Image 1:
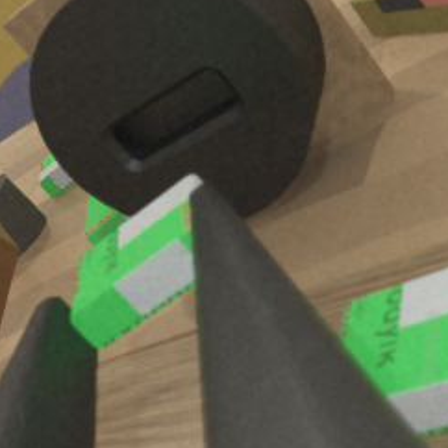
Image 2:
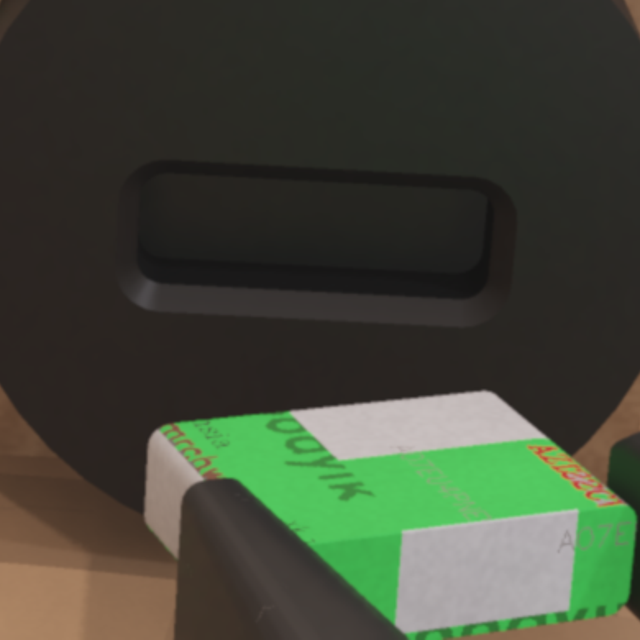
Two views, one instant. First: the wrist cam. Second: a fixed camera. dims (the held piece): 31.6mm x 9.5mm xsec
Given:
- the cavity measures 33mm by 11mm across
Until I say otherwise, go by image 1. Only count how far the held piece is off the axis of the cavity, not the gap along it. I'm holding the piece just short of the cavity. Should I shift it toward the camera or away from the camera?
I should shift it toward the camera.
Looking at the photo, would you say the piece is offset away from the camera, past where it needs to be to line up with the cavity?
Yes
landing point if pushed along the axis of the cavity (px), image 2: x=314, y=303
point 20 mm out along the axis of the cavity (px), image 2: x=323, y=324
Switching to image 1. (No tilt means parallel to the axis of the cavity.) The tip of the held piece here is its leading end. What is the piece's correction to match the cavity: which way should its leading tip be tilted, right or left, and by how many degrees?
Right, 10 degrees
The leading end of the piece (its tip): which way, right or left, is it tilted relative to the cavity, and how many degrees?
Left, 10°
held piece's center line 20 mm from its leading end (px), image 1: x=148, y=278
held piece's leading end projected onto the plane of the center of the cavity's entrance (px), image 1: x=186, y=140
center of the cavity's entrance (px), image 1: x=170, y=122
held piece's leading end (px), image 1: x=147, y=232
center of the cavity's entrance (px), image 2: x=316, y=244
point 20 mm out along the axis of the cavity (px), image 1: x=148, y=170
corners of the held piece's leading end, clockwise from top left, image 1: x=75, y=259, x=193, y=171, x=222, y=205, x=104, y=290
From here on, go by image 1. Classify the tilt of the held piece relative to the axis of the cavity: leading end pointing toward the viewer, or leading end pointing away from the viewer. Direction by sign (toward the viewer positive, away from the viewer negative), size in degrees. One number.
-19
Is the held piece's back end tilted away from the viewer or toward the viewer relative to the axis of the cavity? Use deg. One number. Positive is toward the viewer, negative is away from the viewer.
19
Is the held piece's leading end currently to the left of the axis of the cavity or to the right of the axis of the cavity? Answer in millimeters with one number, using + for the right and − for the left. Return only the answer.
5.2
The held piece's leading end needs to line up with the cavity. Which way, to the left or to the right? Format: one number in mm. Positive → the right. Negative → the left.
-5.2
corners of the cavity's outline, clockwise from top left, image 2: x=140, y=178, x=498, y=198, x=488, y=308, x=134, y=290
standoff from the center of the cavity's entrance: 35.3 mm
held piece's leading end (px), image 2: x=326, y=460
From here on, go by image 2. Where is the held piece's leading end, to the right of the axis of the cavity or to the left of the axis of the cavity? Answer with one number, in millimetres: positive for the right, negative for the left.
-0.7
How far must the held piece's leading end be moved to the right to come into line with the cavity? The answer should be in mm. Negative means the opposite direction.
0.7
